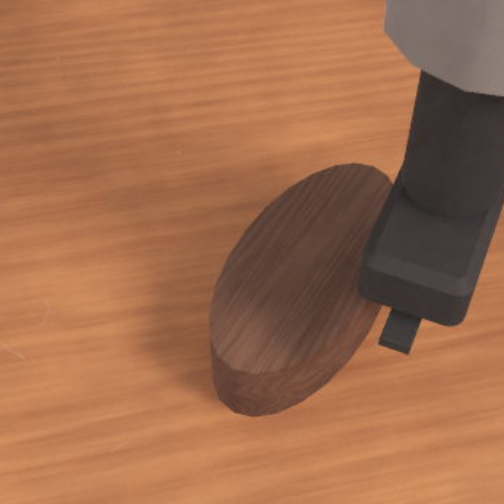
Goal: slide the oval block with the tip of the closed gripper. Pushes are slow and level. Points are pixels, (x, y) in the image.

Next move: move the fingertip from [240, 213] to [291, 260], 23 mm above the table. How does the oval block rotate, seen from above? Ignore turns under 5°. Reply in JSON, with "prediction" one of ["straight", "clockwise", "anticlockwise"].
{"prediction": "straight"}
